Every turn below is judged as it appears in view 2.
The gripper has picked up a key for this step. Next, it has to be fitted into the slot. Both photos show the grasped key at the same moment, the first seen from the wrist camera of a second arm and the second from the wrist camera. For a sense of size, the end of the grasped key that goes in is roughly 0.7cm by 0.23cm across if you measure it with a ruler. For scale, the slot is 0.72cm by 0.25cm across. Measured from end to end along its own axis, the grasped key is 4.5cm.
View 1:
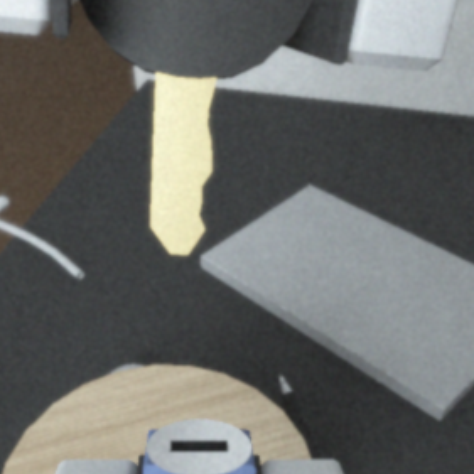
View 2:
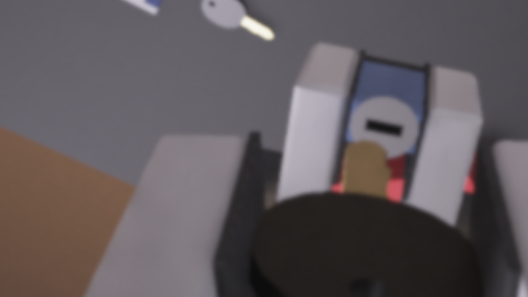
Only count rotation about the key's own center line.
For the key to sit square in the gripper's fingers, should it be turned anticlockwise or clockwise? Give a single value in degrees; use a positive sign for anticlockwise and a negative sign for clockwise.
9
